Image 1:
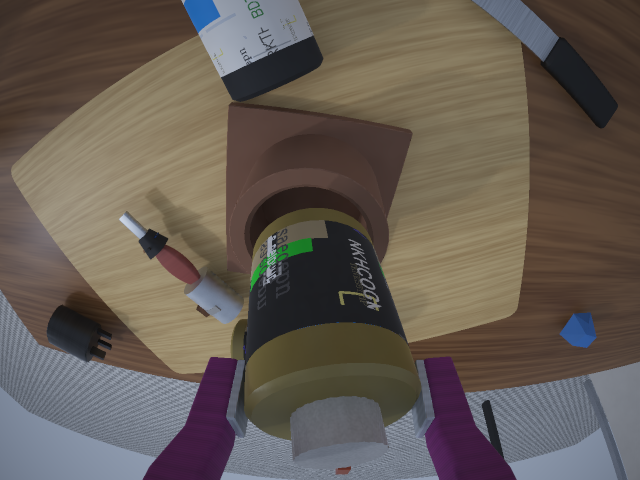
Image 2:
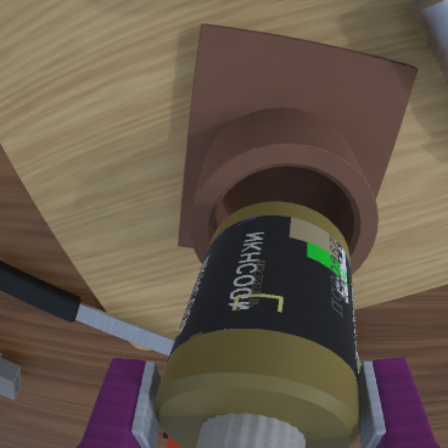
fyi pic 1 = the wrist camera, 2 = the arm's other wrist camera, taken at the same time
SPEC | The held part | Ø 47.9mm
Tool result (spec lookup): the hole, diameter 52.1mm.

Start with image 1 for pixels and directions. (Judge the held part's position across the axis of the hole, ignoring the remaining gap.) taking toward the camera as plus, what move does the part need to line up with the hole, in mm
-2.3 mm

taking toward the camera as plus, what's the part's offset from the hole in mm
+2.3 mm

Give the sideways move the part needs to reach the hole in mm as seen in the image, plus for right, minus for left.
-2.4 mm

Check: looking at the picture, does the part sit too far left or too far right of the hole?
Too far right

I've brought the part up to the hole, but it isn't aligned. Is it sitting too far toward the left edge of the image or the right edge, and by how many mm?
The right edge, 2.4 mm

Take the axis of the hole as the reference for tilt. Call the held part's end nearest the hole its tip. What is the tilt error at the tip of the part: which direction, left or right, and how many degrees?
Left, 7.1°
